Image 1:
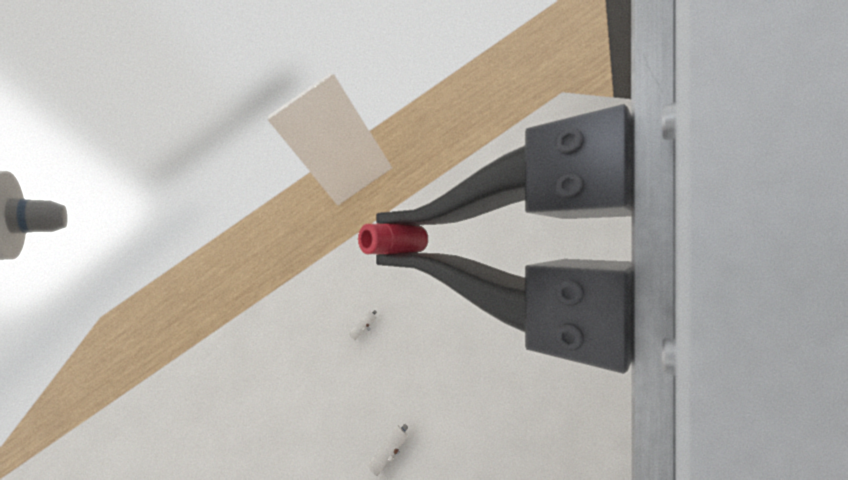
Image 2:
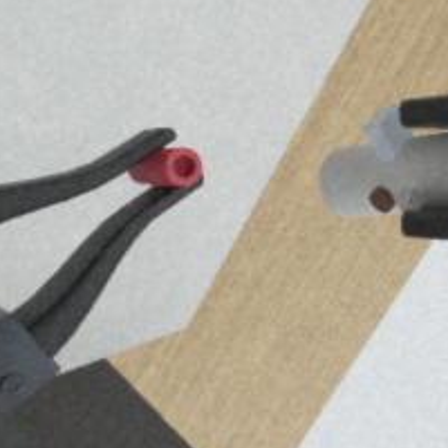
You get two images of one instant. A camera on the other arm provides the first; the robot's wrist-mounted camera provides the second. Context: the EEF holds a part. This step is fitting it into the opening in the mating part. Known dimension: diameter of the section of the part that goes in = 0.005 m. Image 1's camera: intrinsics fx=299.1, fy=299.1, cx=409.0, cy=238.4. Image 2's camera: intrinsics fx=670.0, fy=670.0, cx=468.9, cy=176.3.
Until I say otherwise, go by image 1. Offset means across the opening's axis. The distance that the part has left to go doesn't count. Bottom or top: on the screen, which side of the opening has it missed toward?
top

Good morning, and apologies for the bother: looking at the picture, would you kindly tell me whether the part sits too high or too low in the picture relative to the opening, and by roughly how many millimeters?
Too high, by 3.5 mm

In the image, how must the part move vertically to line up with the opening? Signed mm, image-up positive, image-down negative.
-3.5 mm

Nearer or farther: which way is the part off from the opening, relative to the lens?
Nearer

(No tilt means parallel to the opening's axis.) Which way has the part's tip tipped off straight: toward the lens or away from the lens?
Toward the lens, by 7°.

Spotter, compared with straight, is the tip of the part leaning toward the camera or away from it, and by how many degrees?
Toward the camera, 7°

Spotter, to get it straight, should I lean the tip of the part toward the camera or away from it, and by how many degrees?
Away from the camera, 7°
